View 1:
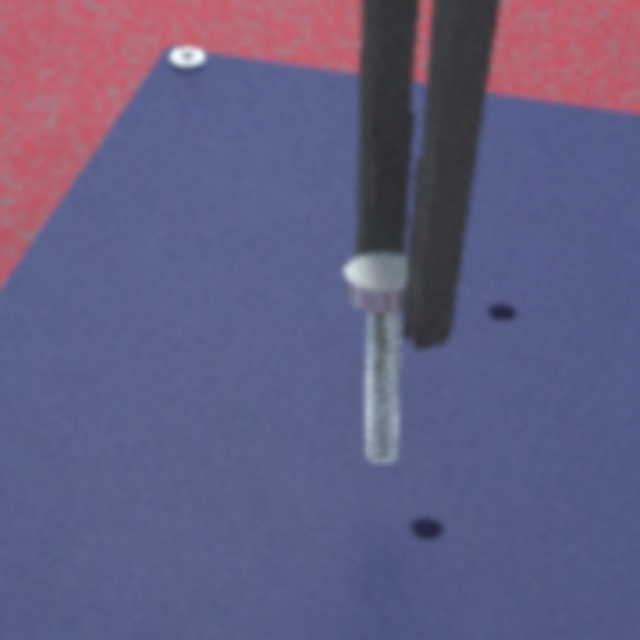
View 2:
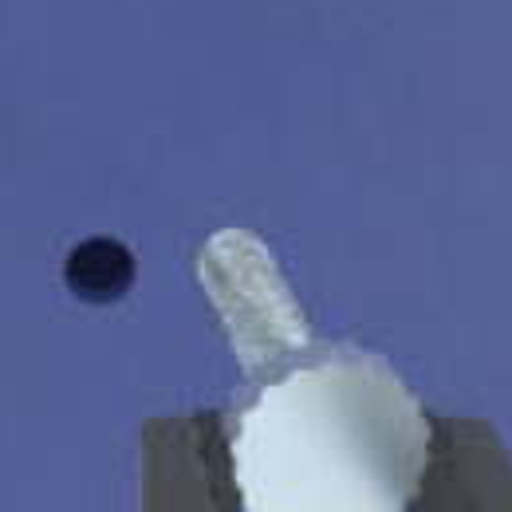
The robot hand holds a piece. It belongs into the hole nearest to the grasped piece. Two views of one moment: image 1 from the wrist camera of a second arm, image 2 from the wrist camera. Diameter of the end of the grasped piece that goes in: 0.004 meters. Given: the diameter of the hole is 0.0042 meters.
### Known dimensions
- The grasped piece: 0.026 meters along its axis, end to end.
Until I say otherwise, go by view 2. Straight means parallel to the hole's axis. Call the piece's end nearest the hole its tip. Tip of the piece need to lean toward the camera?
No
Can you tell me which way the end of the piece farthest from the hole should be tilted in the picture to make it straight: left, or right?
Left
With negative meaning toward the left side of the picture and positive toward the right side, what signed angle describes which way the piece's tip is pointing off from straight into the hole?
-4°
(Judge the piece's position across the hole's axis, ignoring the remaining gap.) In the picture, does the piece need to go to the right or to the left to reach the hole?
It needs to go to the left.
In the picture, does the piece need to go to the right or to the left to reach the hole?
It needs to go to the left.
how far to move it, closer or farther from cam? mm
farther, 1.7 mm
